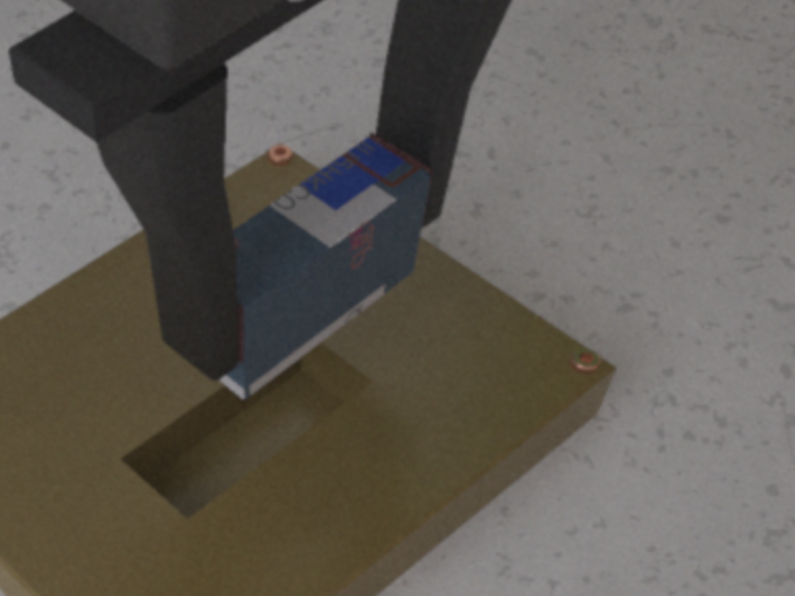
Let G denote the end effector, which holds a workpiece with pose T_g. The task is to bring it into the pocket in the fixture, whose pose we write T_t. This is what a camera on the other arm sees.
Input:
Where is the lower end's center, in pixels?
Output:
(303, 313)
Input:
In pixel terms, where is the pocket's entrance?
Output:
(248, 419)
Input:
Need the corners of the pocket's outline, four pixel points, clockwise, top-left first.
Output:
(119, 458), (304, 329), (373, 381), (187, 519)
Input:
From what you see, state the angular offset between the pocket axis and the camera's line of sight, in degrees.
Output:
41.7
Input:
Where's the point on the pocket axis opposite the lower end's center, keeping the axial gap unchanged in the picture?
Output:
(249, 352)
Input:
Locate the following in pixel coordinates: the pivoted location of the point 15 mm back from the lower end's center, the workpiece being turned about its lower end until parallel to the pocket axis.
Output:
(307, 257)
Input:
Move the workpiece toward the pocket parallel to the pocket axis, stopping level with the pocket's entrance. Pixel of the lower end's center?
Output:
(298, 382)
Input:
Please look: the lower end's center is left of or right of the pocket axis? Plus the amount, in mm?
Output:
11.1 mm right
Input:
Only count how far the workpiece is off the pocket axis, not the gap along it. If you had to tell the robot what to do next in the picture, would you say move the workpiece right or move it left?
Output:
I'd say move it left.
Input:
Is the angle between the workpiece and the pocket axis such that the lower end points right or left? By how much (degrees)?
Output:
0.0 degrees
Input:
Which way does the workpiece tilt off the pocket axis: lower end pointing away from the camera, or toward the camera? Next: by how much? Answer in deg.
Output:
1.5 degrees away
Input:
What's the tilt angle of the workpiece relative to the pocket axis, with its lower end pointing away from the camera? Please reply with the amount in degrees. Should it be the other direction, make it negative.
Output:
1.5
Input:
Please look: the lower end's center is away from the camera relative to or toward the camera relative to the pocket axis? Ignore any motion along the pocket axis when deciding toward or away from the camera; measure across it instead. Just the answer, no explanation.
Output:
Away
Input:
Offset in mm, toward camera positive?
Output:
-11.7 mm
